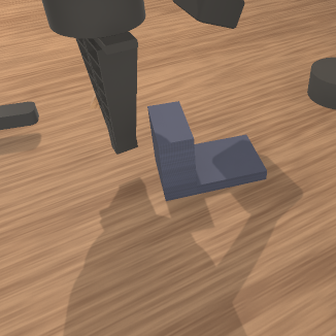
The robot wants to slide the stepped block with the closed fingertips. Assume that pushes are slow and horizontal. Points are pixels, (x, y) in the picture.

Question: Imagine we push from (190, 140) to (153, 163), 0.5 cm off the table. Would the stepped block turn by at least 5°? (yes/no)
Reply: yes

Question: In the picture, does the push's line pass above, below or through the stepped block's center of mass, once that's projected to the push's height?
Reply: Above it

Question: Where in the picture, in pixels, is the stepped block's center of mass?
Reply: (187, 154)

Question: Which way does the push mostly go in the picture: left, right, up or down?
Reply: left
